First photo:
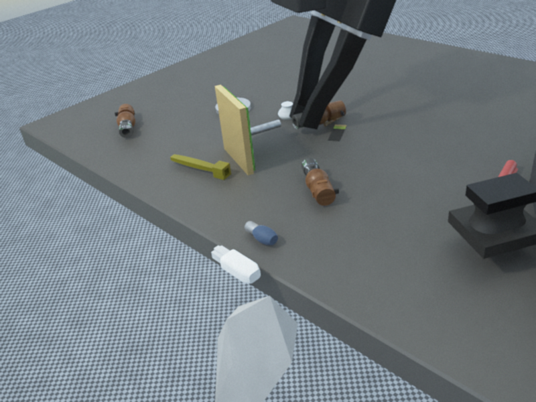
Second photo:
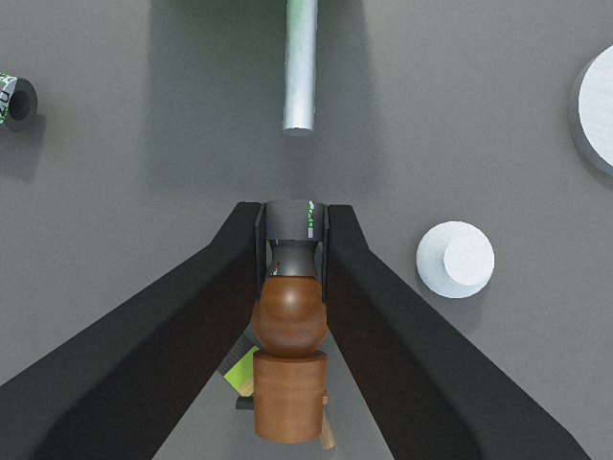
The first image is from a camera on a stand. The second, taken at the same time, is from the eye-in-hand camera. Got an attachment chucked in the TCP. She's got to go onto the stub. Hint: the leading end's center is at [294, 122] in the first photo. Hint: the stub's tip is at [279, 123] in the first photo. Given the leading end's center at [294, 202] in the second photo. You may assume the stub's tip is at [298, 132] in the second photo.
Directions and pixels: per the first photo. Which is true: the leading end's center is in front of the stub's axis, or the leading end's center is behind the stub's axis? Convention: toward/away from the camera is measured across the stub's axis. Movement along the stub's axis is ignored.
Behind
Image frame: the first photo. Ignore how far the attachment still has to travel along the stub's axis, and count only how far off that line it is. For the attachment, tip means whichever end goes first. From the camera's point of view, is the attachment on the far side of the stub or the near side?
The far side
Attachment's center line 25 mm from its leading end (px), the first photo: [313, 116]
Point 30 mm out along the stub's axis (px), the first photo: [302, 116]
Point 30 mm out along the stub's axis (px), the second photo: [295, 239]
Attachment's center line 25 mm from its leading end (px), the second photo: [292, 290]
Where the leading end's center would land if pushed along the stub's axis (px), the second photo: [296, 135]
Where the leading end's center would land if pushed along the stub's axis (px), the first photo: [279, 126]
